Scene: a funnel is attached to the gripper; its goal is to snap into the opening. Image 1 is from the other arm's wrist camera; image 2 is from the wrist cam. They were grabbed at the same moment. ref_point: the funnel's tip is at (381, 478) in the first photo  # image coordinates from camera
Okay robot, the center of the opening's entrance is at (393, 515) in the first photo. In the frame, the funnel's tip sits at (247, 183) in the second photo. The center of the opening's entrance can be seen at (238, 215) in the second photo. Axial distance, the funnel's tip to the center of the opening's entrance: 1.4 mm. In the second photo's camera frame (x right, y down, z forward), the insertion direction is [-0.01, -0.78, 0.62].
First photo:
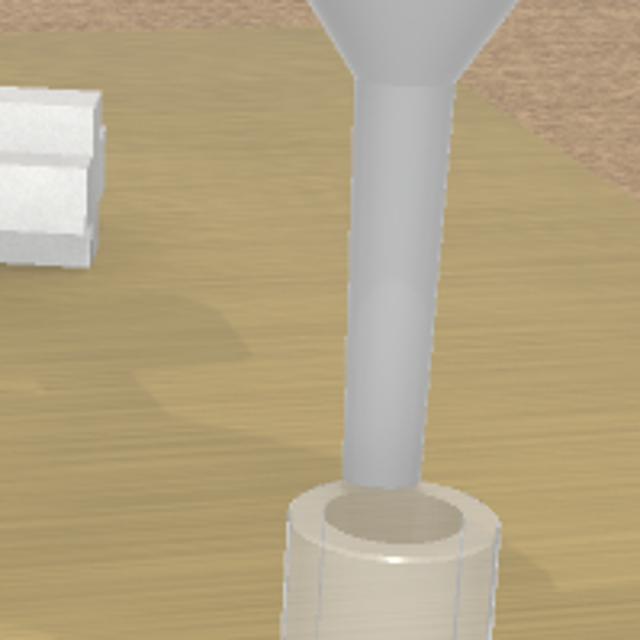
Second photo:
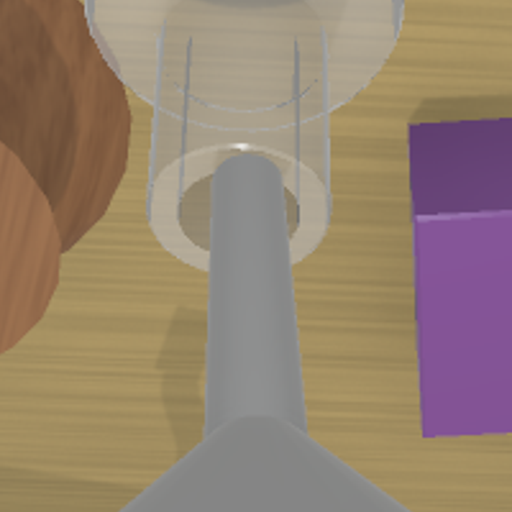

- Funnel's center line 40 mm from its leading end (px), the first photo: (405, 70)
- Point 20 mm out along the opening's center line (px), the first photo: (407, 318)
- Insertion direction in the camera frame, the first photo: [-0.03, 0.94, 0.33]
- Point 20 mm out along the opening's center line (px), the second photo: (234, 354)
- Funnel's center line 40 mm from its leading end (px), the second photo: (256, 459)
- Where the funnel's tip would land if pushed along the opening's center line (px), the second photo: (247, 174)
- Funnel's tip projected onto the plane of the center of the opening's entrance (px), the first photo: (380, 490)
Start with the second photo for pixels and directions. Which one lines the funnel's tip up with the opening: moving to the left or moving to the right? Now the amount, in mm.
Left, 1 mm
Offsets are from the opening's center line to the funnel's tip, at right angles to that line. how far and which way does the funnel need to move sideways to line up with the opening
1 mm left
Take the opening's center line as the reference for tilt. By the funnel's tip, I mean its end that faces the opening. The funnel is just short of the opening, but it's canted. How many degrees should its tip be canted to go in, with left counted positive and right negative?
-2°
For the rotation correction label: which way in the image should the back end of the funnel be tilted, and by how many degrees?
Left, 2°
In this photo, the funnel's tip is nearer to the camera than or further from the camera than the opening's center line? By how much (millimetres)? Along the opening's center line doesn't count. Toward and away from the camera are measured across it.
Nearer, 6 mm
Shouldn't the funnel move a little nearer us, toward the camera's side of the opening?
No
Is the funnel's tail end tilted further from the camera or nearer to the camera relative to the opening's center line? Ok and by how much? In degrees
Nearer, 6°
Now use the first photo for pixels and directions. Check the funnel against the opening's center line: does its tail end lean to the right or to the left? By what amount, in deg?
0°
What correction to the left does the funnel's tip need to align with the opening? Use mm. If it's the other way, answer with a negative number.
-1
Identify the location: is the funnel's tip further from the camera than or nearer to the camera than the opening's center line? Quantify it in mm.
Further, 6 mm
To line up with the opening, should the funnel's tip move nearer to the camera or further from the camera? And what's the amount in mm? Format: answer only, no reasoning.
Nearer, 6 mm
